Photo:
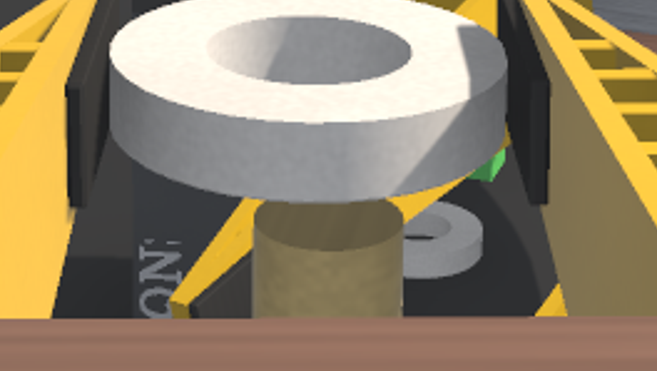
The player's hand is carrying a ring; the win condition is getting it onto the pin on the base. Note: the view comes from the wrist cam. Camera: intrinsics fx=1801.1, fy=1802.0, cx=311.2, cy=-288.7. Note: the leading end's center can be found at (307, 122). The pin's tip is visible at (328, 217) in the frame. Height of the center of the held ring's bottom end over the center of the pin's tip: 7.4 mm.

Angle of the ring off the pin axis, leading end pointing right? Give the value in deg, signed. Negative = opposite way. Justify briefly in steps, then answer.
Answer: Leading end at (307, 122)
10 mm back along its center line: (310, 2)
If it were straight, that would be at (308, 2)
The difference has a component of 1.7 px right
At about 12.54 px/mm, that's 1.7 / 12.54 = 0.1 mm
Its top leans asin(0.1 / 10) = 1° that way, so its leading end points left
Answer: -1

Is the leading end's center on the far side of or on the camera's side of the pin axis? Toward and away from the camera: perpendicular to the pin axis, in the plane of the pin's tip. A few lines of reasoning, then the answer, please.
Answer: Leading end at (307, 122), pin at (328, 217)
Gap along the axis ≈ 7.4 mm
Pushed straight on, it lands at (306, 209)
Its miss has a component of 8.3 px away from the camera
Scale that way ≈ 5.25 px/mm
Offset = 8.3 / 5.25 = 1.6 mm
Answer: far side
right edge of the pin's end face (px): (403, 218)
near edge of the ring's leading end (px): (304, 204)
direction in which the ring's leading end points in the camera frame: [-0.02, 0.99, 0.15]
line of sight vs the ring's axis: 69°
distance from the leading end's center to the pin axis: 2.4 mm
